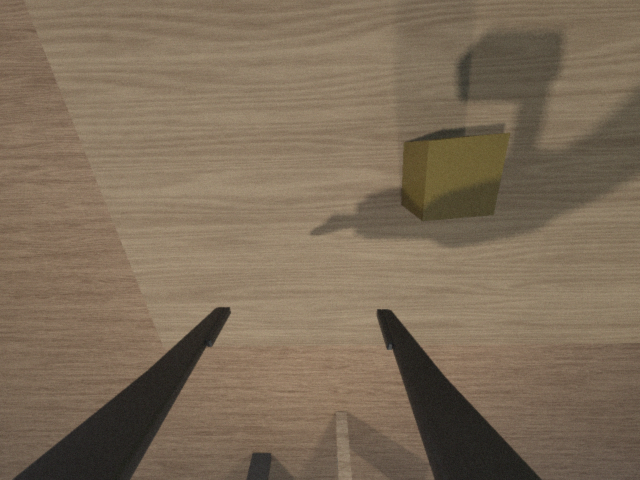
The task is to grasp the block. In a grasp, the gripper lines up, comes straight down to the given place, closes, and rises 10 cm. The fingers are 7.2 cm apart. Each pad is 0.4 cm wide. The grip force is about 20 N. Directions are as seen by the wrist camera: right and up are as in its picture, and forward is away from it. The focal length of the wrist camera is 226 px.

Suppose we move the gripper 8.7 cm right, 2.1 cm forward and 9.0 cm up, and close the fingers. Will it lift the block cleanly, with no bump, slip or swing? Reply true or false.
true
